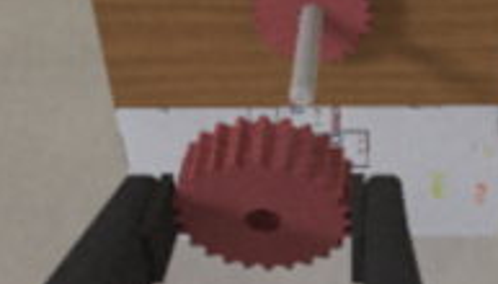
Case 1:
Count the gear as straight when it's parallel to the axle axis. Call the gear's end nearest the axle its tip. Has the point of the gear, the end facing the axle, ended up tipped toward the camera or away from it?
Toward the camera
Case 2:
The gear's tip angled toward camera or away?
toward
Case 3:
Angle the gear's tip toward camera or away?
away
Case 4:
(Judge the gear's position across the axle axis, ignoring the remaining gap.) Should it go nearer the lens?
No
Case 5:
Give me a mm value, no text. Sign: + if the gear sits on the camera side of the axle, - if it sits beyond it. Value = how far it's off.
6.2
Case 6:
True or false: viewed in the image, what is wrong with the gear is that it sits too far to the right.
False
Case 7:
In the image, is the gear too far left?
Yes
